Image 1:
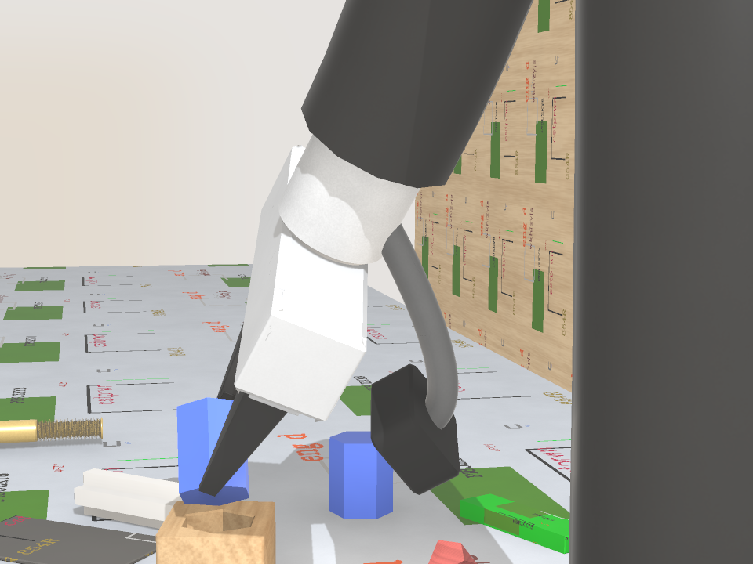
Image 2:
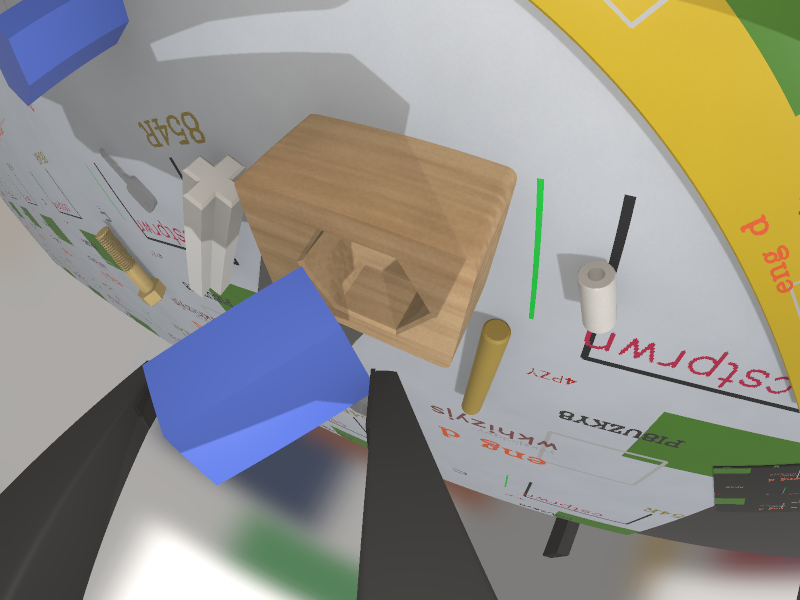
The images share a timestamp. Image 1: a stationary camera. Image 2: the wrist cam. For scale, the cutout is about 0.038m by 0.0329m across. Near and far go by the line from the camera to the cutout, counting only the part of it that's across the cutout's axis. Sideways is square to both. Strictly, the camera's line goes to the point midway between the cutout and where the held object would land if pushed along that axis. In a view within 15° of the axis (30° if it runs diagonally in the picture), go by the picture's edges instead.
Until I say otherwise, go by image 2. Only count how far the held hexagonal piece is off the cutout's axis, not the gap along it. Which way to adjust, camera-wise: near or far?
Near.

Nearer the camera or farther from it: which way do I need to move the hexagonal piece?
Nearer the camera.

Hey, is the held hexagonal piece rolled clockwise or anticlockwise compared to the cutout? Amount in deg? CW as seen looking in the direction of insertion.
2 degrees anticlockwise

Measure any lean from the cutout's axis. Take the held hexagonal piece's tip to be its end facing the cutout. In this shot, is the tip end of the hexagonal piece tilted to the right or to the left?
It's tilted to the right.

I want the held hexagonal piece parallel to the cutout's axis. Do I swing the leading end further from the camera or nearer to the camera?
further

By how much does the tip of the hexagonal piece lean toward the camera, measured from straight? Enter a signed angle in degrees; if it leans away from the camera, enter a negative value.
18°

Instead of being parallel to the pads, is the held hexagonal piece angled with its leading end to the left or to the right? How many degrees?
56 degrees right
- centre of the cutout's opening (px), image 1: (217, 520)
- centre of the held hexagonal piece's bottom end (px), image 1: (214, 495)
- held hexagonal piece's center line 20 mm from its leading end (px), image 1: (213, 456)
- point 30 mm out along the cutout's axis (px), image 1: (217, 460)
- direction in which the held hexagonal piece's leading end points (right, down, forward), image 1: [0.09, 0.90, -0.42]
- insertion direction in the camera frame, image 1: [-0.01, 0.99, 0.11]
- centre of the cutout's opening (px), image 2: (360, 287)
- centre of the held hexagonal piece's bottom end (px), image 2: (336, 328)
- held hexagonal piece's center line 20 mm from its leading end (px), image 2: (267, 371)
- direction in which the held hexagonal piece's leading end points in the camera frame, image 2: [0.83, -0.51, 0.23]
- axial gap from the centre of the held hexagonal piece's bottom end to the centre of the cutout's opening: 0.0124 m
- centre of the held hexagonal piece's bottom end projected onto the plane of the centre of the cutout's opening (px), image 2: (360, 290)
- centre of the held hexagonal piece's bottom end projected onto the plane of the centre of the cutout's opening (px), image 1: (214, 520)
